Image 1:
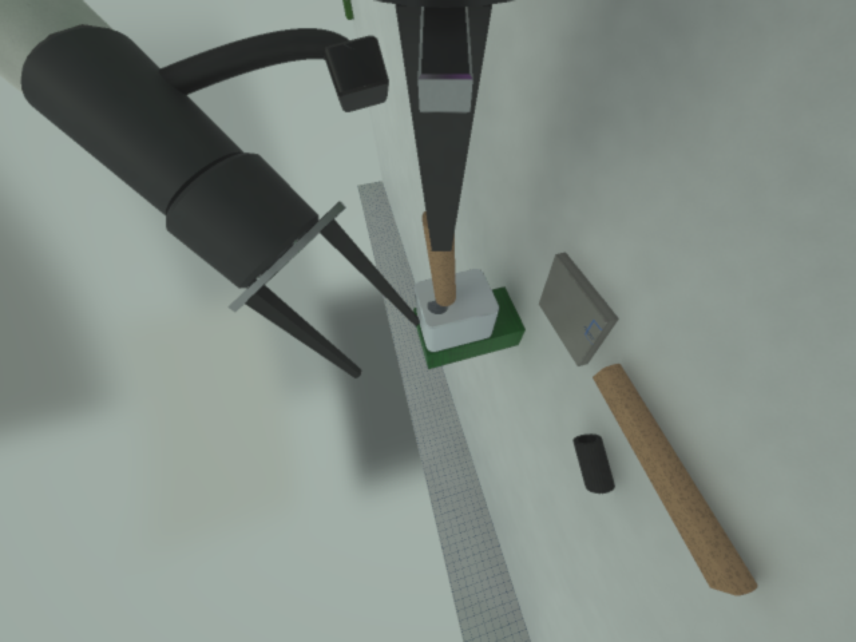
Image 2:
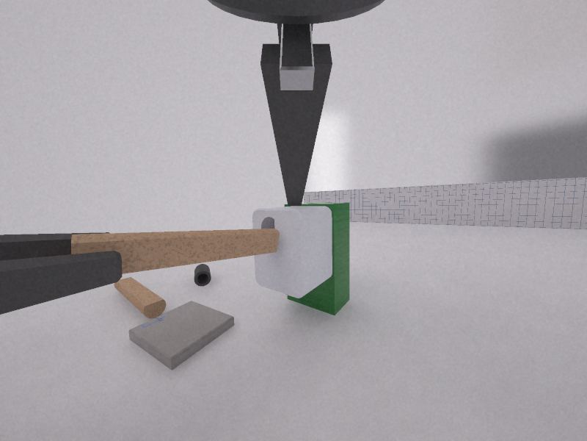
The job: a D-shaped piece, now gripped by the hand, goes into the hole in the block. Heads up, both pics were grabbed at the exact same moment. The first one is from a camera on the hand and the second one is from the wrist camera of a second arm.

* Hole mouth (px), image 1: (438, 305)
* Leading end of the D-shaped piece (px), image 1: (445, 296)
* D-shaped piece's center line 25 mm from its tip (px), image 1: (444, 281)
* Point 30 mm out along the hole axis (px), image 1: (437, 281)
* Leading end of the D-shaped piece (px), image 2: (273, 240)
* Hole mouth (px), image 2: (269, 228)
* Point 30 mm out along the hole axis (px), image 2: (233, 235)
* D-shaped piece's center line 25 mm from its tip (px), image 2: (240, 243)
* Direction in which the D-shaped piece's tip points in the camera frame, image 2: [0.70, 0.01, 0.71]
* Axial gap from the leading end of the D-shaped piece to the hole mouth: 1.4 mm
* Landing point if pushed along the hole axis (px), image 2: (275, 240)
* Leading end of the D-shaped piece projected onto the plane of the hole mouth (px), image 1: (445, 297)
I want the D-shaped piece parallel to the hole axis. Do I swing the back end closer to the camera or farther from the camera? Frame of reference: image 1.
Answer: Farther
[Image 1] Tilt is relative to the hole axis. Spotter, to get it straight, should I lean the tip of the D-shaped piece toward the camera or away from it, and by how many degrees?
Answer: Toward the camera, 9°
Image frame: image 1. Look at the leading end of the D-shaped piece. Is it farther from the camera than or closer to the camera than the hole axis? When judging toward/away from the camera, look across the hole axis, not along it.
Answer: Farther
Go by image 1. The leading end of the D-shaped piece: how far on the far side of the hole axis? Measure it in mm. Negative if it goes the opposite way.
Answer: 6.8
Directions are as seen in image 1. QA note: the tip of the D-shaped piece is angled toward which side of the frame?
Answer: Right
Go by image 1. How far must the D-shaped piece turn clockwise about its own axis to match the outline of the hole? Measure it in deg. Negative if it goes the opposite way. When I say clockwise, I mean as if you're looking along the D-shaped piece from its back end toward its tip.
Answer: -10
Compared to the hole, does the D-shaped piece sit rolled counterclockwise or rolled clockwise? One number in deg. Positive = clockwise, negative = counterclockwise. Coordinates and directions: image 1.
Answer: 10
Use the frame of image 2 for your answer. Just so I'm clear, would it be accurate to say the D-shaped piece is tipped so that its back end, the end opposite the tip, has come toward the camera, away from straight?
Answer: No
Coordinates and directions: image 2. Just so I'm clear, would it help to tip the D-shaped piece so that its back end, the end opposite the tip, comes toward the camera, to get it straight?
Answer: Yes
